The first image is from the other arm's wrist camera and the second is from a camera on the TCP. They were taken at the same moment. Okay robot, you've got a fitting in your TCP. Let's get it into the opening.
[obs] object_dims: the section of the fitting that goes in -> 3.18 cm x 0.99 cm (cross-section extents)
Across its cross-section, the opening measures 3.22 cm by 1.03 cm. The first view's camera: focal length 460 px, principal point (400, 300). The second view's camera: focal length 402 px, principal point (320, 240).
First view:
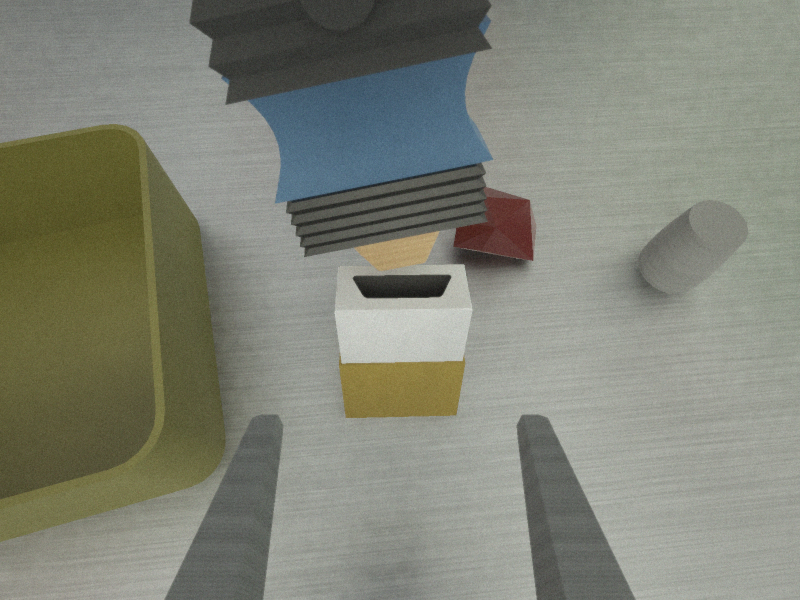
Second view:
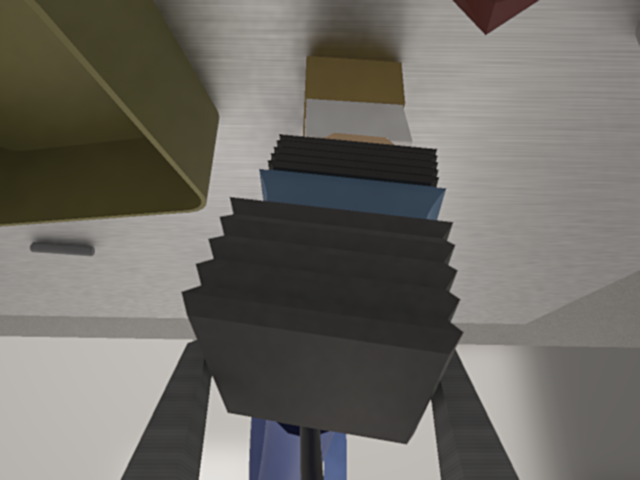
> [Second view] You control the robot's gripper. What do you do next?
Tilt the fitting's rear end 9° right and 4° to the far side, pivoting on its tip. Roll it 4° clockwise, as seen from its rear end. Move the fitting 0.2 cm left and 1.0 cm to the far side. Then guide it straight in.
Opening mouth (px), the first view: (402, 286)
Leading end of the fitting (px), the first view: (401, 260)
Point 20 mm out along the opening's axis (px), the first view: (403, 237)
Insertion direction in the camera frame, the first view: [-0.01, 0.67, 0.74]
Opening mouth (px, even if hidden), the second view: (355, 159)
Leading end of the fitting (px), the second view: (359, 142)
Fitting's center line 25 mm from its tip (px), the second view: (352, 181)
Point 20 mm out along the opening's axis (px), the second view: (359, 192)
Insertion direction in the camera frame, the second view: [0.00, -0.74, 0.67]
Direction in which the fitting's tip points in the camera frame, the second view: [0.17, -0.71, 0.69]
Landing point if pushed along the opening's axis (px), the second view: (359, 139)
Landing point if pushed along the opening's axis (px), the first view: (401, 265)
